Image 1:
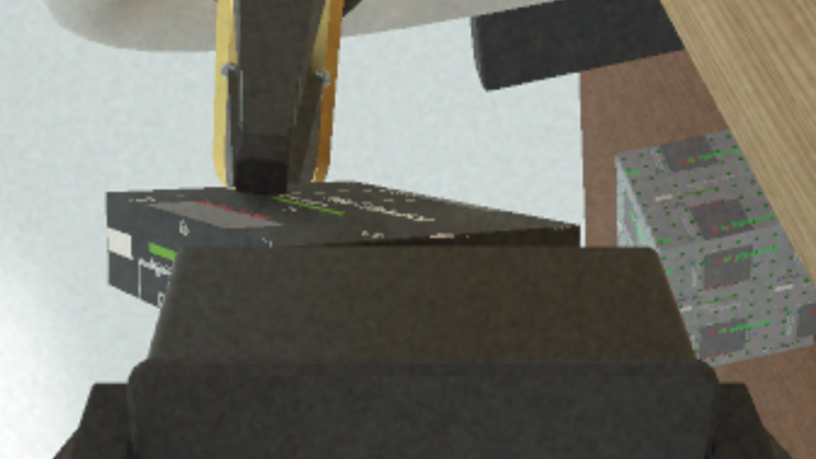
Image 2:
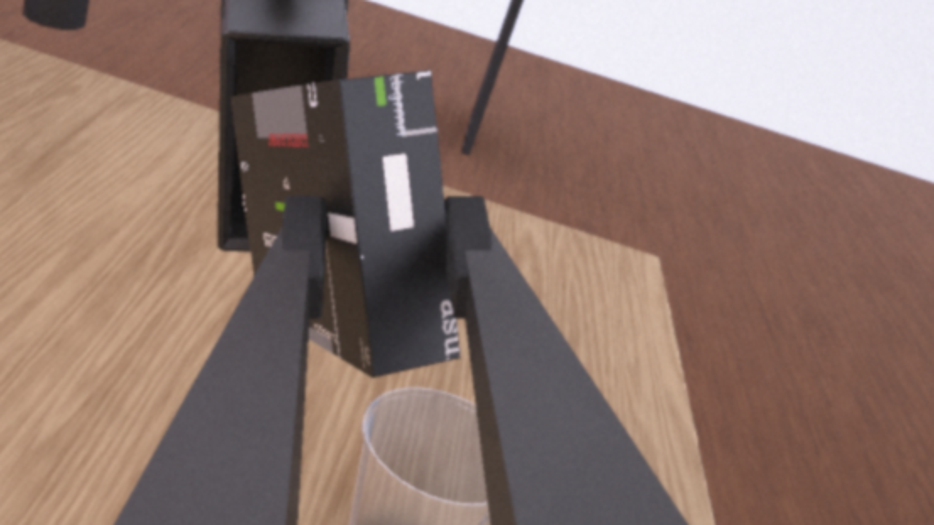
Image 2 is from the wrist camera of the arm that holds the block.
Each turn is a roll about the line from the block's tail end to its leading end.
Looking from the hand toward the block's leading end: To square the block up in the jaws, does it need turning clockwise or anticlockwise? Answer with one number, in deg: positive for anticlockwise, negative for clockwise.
-7

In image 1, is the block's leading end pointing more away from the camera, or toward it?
toward

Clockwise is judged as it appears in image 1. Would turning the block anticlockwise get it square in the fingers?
yes

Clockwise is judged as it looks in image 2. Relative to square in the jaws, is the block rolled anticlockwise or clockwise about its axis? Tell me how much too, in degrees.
7° anticlockwise
